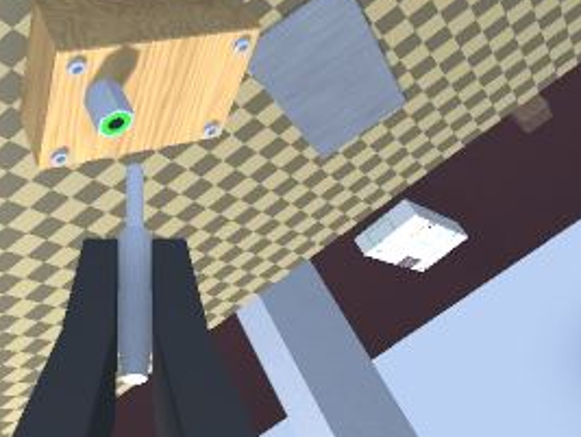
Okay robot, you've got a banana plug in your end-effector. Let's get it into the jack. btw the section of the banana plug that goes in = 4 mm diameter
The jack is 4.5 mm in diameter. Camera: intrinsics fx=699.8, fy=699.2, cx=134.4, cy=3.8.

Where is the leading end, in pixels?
(134, 166)

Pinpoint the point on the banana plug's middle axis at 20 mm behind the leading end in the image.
(134, 243)

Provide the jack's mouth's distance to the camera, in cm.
18.1 cm

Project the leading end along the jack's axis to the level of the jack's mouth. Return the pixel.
(114, 123)

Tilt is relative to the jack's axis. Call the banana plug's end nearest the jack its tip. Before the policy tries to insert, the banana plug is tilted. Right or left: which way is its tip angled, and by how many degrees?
Right, 20 degrees

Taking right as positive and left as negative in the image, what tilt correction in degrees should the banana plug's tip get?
-20°

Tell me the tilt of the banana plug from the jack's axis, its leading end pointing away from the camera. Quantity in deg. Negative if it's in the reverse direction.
6

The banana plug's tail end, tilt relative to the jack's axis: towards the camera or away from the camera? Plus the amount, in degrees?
6 degrees towards
